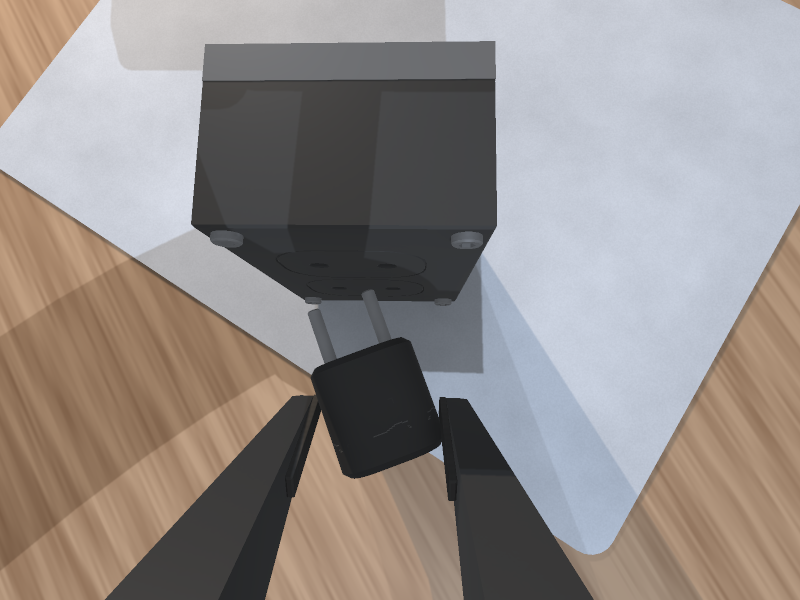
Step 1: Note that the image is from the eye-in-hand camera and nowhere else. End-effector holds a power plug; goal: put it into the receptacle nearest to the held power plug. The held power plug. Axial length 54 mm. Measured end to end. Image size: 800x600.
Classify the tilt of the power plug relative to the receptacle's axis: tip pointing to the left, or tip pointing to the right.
Left
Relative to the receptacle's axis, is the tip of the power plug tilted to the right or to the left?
Left
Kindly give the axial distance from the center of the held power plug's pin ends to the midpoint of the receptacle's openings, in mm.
5.9 mm
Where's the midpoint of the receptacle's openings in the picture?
[366, 288]
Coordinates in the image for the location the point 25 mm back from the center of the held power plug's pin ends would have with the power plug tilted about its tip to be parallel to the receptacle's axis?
[337, 376]
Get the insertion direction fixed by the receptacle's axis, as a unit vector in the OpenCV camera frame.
[0.02, -0.99, 0.14]
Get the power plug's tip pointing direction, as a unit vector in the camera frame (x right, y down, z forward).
[-0.34, -0.93, 0.14]
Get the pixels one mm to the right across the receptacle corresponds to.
2.8
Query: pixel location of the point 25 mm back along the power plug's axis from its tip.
[365, 371]
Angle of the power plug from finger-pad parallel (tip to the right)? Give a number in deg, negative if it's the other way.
-21
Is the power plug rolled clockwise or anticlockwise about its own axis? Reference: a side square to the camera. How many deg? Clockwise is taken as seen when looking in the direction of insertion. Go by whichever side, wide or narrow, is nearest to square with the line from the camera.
Anticlockwise, 4 degrees
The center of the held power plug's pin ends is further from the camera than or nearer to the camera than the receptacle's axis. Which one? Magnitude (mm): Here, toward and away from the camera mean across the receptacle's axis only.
Nearer, 8.4 mm
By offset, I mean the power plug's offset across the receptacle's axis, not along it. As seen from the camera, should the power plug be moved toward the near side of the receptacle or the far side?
far
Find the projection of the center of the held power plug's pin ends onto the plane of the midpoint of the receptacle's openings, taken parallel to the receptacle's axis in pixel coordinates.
[340, 283]
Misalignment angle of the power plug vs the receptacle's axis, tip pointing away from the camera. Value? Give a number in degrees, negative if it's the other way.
+2
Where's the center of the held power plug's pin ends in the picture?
[340, 300]
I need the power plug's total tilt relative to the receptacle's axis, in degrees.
21 degrees
